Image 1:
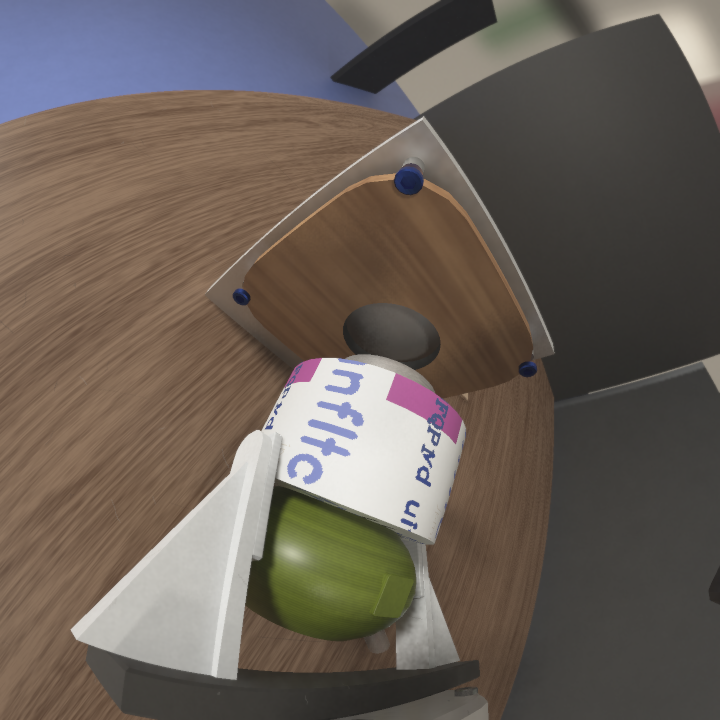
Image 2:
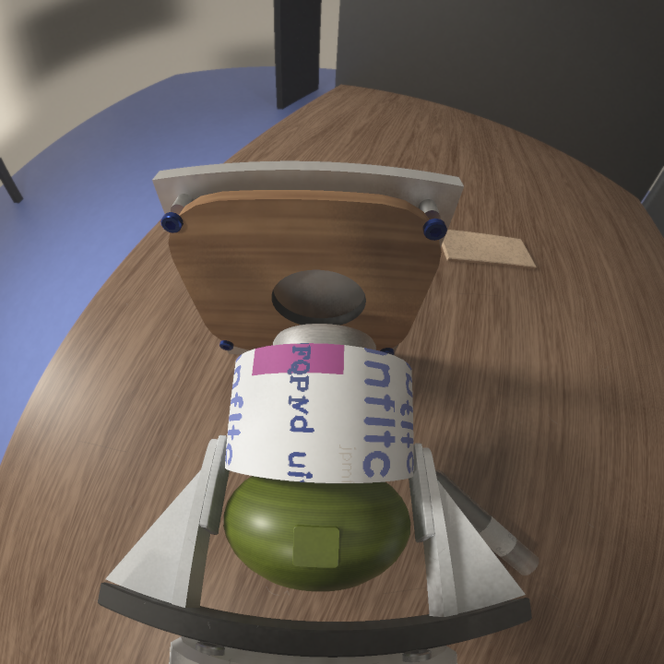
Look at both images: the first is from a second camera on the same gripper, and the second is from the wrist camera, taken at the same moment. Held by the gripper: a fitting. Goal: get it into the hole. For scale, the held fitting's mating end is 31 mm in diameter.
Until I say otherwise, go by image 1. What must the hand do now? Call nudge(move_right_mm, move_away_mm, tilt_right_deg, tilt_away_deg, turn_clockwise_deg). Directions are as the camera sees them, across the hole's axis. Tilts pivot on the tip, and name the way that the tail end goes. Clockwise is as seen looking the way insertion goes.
nudge(-1.8, -1.9, 7, -6, 0)
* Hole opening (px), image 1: [390, 340]
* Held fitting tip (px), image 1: [386, 385]
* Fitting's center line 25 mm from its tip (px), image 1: [355, 465]
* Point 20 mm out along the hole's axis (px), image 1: [377, 393]
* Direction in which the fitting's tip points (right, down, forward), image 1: [0.35, -0.80, 0.49]
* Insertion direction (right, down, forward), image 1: [0.24, -0.77, 0.59]
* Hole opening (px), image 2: [318, 302]
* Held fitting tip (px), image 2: [324, 343]
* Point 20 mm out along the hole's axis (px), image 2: [315, 356]
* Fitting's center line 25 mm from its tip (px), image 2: [320, 427]
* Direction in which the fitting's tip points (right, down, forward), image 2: [0.04, -0.92, 0.38]
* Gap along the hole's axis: 15.5 mm
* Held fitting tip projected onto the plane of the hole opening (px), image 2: [326, 302]
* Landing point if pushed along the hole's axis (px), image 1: [395, 345]
